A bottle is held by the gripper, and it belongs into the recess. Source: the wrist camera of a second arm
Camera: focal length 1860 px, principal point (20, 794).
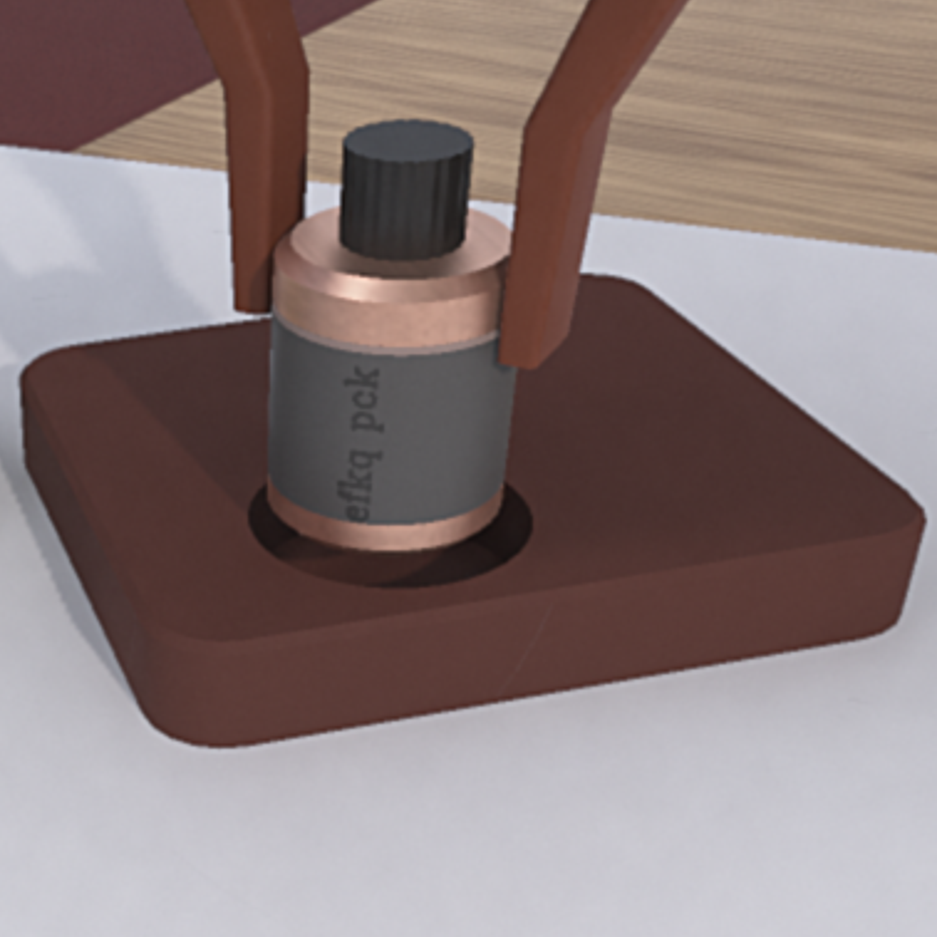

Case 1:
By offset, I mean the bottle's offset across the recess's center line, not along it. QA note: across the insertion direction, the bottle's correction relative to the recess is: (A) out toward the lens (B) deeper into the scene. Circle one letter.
B
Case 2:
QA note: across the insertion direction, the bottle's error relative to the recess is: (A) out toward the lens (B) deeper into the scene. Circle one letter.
A
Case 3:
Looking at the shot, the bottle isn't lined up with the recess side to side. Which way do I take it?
Right
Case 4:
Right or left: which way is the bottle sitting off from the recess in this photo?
left
